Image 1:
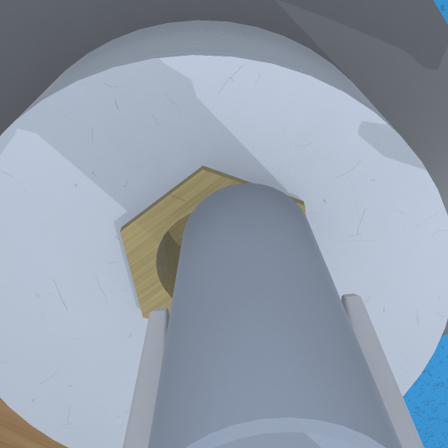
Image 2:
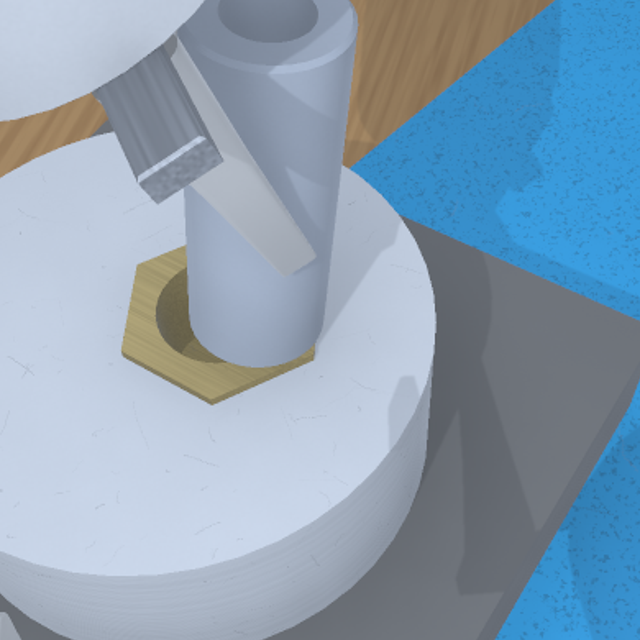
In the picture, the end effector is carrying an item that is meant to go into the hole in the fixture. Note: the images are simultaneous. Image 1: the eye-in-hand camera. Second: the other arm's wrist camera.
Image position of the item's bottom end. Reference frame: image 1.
(247,245)
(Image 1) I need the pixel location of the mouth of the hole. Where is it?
(219,264)
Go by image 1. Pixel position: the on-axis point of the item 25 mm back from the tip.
(253,294)
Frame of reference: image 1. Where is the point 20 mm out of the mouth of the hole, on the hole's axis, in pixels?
(221,312)
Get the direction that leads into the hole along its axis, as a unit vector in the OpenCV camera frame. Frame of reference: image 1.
[-0.02, -0.44, 0.90]
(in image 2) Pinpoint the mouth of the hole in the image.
(222,307)
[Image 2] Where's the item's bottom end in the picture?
(256,314)
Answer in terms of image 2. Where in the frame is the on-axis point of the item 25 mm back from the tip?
(259,239)
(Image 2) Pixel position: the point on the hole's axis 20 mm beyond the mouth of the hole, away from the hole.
(211,253)
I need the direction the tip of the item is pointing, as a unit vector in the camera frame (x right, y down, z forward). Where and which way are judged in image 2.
[-0.08, 0.58, 0.81]
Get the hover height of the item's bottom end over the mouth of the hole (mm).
2.6
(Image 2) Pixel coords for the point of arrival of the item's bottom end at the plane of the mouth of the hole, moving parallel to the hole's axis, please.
(257,320)
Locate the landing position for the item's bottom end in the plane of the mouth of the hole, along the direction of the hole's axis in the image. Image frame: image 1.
(246,239)
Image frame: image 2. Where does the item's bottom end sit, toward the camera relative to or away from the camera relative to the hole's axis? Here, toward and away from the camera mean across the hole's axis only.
Toward
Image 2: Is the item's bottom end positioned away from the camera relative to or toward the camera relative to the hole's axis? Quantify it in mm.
5.6 mm toward
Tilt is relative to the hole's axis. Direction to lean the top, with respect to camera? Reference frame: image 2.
Toward the camera.
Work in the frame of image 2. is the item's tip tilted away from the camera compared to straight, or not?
no
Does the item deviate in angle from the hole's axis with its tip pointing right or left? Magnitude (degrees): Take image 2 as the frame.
7° left
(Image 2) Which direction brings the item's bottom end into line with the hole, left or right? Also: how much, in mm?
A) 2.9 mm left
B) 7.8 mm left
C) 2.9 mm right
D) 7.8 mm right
B
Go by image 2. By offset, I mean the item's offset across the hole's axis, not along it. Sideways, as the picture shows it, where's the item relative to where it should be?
Too far right
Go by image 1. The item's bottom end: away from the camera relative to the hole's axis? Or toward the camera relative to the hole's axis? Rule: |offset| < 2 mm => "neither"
Toward
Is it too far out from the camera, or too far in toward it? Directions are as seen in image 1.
Too far in toward the camera, 6.5 mm.
